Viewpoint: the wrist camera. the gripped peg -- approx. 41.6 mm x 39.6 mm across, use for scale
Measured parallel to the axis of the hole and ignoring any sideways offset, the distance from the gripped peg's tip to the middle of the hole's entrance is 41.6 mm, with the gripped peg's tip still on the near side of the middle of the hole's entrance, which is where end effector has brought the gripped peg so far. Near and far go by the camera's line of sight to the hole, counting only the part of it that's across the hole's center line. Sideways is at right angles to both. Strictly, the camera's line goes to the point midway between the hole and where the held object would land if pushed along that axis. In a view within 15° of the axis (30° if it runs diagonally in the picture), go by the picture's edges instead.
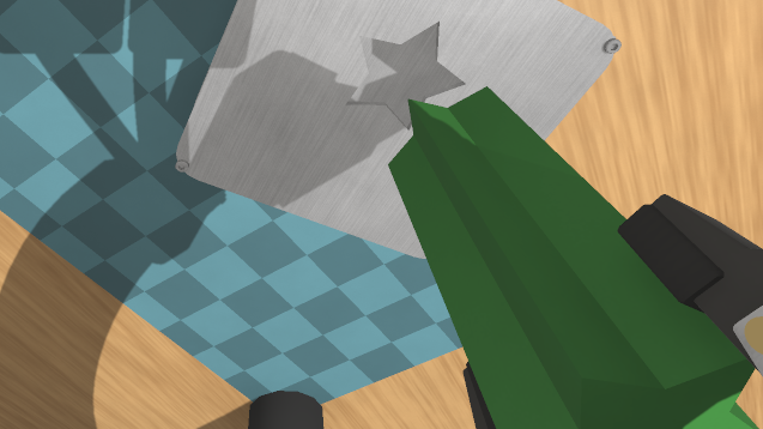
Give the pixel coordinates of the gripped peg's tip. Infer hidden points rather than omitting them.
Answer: (447, 138)
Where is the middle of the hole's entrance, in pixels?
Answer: (403, 77)
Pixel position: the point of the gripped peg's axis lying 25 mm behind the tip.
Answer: (478, 184)
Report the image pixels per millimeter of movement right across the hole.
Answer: 2.5
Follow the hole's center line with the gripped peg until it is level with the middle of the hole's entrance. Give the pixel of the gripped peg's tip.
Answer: (416, 84)
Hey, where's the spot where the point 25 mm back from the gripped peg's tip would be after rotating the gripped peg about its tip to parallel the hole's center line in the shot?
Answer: (474, 187)
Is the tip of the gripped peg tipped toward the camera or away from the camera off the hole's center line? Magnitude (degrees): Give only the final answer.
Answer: 0°
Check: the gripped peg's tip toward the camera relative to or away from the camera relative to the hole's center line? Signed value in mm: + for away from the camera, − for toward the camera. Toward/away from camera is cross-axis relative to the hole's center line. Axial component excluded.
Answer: 6
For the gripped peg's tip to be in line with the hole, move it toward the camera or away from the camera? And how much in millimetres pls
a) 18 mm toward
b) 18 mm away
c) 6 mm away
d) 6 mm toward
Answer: d
